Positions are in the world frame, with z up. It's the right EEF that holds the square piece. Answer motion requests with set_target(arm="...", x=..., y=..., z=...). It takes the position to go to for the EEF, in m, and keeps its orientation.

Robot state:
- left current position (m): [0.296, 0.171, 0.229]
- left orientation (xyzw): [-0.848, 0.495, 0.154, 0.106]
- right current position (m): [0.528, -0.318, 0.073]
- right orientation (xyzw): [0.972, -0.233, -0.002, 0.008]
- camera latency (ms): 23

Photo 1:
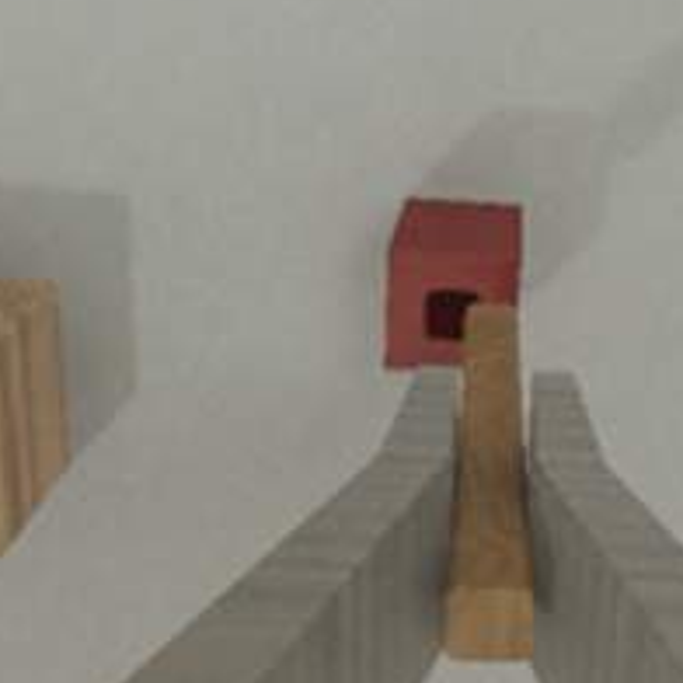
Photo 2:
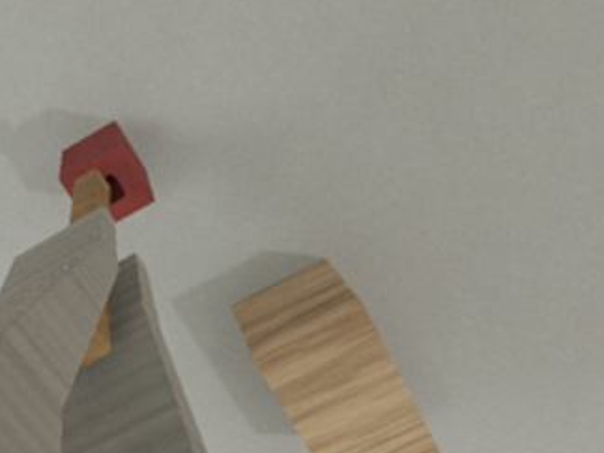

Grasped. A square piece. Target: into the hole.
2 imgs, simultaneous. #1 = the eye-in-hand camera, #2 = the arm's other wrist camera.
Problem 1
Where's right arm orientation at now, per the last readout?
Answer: [0.972, -0.233, -0.002, 0.008]

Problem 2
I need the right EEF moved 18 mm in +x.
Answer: set_target(arm="right", x=0.546, y=-0.318, z=0.073)
